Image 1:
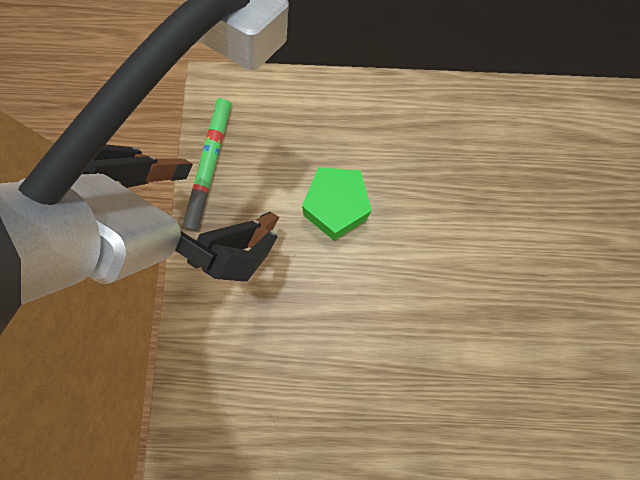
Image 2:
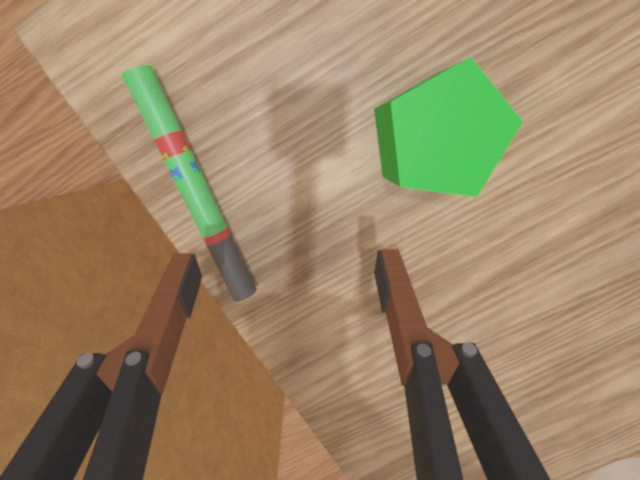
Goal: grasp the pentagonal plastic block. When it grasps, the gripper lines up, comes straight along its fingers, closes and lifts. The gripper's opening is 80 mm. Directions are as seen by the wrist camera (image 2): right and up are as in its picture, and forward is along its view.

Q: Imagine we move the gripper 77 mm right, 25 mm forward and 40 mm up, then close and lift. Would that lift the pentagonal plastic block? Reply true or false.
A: true

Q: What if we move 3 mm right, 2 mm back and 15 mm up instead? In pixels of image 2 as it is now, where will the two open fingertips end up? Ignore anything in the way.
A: (203, 232) and (382, 228)

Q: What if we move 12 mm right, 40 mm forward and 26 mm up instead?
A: (245, 213) and (385, 211)
